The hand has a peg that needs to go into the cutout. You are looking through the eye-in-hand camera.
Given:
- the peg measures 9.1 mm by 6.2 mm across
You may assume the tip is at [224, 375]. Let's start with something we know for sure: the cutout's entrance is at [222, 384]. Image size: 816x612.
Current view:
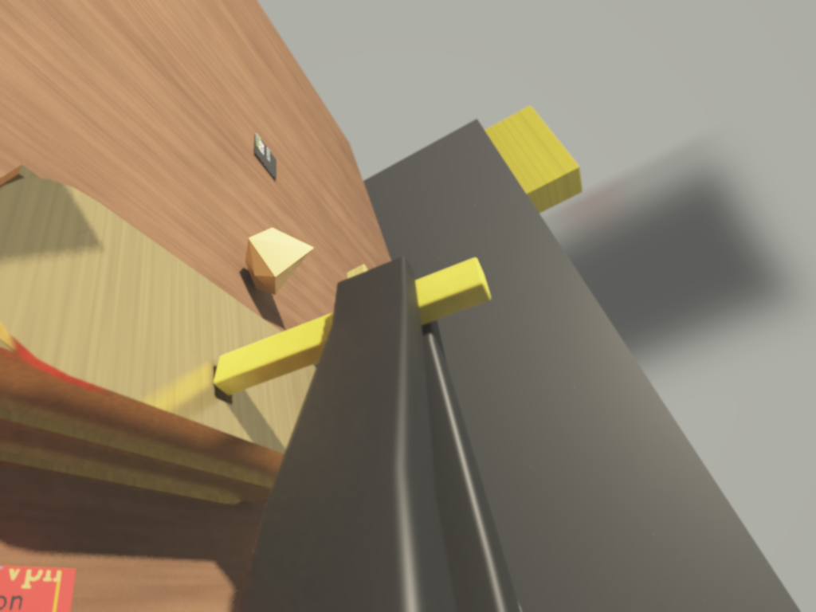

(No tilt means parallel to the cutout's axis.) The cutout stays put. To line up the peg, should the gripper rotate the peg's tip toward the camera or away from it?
Rotate the tip 3.9° toward the camera.

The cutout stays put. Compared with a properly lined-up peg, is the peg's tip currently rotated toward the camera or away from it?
The tip is rotated 3.9° away from the camera.

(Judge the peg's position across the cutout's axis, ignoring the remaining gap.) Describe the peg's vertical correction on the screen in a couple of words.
Move it down

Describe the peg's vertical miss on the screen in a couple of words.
Too far up

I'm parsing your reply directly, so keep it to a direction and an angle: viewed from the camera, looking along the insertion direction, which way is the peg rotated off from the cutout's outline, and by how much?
clockwise 12.9°

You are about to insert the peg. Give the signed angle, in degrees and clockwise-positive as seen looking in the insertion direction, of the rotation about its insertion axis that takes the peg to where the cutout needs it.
-12.9°

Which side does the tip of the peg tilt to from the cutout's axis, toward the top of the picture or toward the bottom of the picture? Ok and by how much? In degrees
5.3 degrees up

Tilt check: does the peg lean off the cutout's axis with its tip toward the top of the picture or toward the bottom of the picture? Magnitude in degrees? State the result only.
5.3 degrees up
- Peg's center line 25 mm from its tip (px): [309, 343]
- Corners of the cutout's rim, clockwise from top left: [213, 364], [230, 373], [232, 405], [214, 397]
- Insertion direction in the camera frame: [-0.88, 0.44, 0.16]
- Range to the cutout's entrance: 13.1 cm
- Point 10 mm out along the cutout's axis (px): [256, 368]
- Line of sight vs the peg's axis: 54.6 degrees
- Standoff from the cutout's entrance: 0.7 mm
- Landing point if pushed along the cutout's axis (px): [221, 376]
